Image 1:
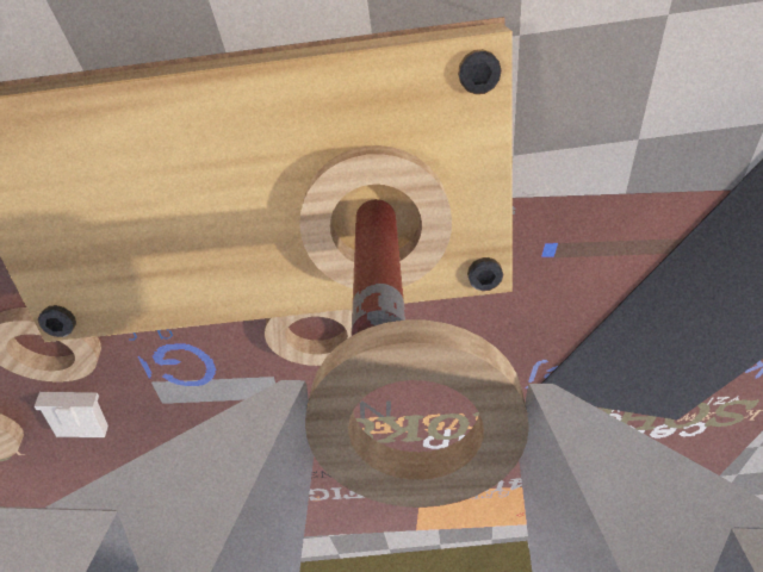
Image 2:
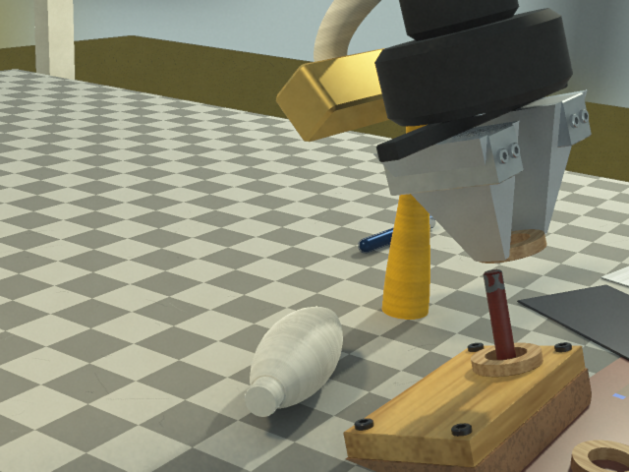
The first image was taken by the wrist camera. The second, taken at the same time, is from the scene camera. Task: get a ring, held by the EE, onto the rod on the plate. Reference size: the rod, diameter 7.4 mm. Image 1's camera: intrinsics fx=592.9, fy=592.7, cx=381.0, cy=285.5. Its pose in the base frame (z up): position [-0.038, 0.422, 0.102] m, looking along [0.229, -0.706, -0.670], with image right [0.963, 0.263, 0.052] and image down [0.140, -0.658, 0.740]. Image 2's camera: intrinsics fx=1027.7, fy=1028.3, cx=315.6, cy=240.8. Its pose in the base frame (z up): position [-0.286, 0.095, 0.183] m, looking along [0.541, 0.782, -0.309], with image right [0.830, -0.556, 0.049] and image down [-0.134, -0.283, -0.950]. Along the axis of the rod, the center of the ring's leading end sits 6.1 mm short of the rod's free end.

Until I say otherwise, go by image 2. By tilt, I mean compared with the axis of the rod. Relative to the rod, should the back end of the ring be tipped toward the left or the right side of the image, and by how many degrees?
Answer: Toward the right side, 3 degrees

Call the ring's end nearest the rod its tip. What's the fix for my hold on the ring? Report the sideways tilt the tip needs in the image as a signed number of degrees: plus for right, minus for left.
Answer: -3°

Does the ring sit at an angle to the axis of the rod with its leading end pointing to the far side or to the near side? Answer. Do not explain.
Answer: Far side

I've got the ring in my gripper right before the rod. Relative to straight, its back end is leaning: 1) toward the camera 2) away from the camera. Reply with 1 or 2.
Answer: 1

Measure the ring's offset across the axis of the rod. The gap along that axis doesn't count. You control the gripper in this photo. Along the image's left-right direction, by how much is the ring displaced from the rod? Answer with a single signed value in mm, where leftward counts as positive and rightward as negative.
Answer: -8.1 mm
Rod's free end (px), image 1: (379, 336)
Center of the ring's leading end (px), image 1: (415, 406)
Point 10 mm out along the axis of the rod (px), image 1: (380, 387)
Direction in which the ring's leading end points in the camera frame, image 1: [0.05, -0.51, 0.86]
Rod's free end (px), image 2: (492, 271)
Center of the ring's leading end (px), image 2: (511, 252)
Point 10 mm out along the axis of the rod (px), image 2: (488, 245)
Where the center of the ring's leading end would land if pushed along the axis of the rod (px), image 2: (513, 267)
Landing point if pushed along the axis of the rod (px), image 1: (412, 375)

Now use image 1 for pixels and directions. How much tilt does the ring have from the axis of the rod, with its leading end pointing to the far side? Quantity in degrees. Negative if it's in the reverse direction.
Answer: +1

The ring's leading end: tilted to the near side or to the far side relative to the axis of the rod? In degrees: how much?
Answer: 1 deg to the far side
